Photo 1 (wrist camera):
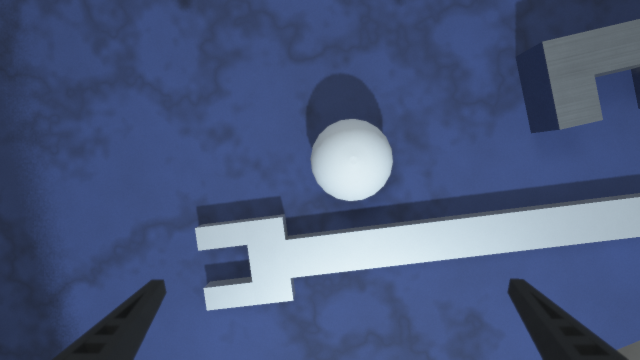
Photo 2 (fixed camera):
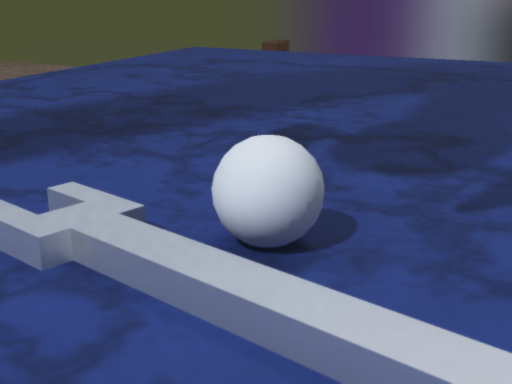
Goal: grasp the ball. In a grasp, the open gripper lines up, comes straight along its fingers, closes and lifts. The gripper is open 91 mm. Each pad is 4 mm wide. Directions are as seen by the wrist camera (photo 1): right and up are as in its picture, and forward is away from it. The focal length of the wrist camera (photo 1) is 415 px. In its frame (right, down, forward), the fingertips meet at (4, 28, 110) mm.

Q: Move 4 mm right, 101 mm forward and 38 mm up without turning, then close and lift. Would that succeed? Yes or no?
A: Yes
